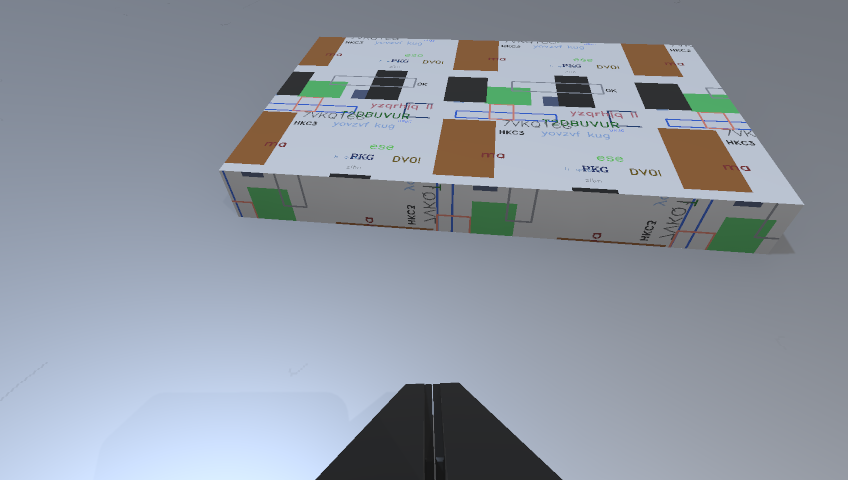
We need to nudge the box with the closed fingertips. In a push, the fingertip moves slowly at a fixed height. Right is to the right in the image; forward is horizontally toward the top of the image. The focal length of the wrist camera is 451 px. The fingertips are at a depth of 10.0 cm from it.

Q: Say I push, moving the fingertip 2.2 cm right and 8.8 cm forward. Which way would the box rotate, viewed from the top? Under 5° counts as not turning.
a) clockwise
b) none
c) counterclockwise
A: b
